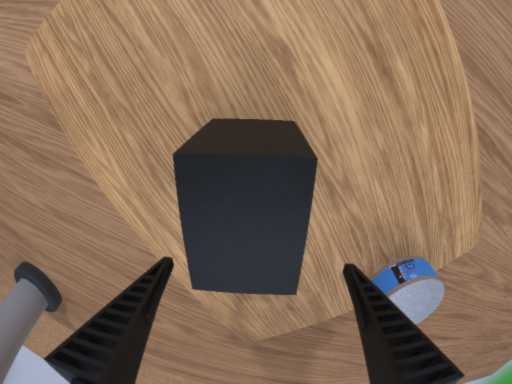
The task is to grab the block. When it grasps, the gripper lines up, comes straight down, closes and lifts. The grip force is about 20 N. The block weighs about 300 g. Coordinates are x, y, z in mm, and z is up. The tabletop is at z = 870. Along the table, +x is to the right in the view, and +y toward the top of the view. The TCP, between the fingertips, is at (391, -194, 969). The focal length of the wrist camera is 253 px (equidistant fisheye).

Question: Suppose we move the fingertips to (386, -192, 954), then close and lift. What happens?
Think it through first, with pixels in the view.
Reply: Open fingertips: (172, 235) and (325, 241)
Their height above the table: 84 mm
Way in: clear.
Between the pads: nothing. They close 3 mm short of it.
Answer: The fingers miss it, and close on air.
